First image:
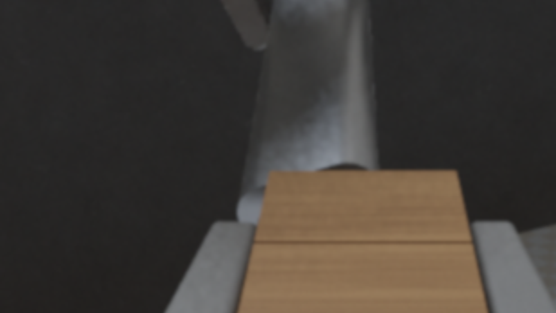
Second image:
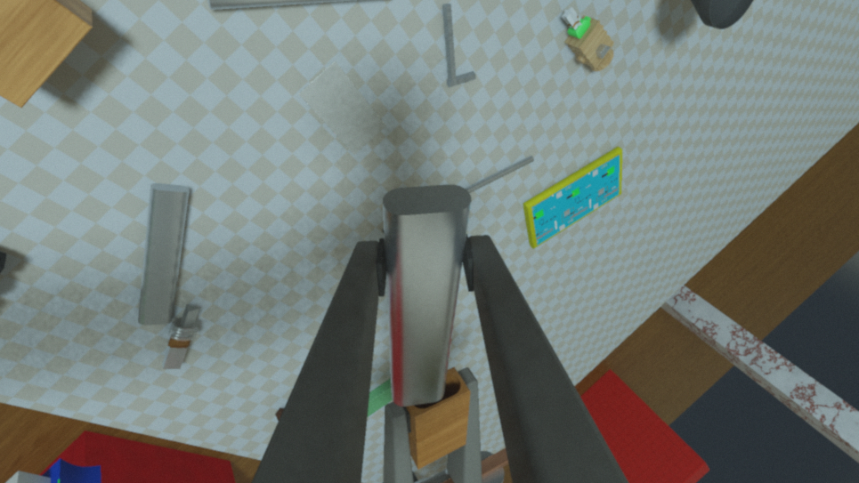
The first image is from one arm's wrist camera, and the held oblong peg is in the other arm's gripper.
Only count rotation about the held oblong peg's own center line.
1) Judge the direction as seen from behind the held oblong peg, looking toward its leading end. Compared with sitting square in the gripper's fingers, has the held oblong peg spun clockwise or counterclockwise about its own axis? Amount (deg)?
counterclockwise, 6°

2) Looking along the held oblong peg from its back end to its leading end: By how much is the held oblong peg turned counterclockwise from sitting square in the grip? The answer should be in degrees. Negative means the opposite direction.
+6
